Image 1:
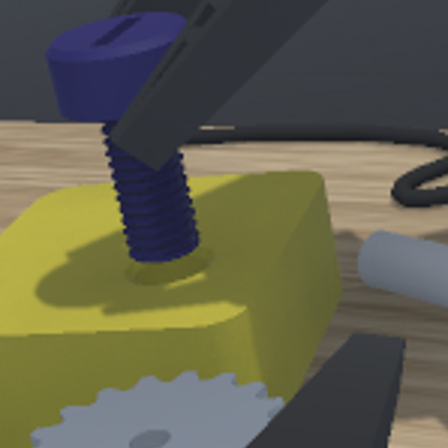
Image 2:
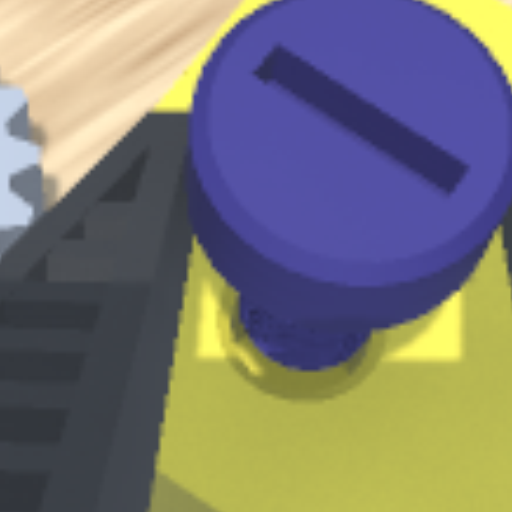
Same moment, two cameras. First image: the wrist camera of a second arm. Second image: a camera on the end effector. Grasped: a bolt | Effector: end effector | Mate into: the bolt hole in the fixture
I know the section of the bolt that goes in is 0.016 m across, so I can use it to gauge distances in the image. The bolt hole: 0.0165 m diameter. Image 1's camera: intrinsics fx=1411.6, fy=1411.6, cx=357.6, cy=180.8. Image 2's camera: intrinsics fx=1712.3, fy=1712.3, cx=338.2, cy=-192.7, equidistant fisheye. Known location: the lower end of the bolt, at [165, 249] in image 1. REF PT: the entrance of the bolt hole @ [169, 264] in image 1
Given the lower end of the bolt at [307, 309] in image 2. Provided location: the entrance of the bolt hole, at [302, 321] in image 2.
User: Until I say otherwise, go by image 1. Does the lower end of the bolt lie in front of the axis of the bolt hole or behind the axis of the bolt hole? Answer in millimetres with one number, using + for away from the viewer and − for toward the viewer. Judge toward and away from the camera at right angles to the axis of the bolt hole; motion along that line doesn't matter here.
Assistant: 0
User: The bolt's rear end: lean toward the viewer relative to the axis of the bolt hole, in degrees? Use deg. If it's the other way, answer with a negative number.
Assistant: 0
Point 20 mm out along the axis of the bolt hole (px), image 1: [150, 179]
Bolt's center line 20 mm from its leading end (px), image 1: [146, 163]
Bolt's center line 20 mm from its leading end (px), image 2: [325, 243]
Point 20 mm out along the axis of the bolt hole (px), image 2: [320, 258]
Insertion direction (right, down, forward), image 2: [-0.11, 0.60, 0.79]
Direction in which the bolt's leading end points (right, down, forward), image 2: [-0.11, 0.60, 0.79]
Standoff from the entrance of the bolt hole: 4 mm
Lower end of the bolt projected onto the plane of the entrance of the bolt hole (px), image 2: [303, 319]
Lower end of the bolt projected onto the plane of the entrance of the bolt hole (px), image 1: [168, 264]
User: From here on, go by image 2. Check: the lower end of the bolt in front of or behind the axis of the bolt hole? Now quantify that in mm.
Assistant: 0 mm
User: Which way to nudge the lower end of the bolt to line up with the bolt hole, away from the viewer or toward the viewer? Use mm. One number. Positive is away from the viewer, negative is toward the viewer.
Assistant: 0
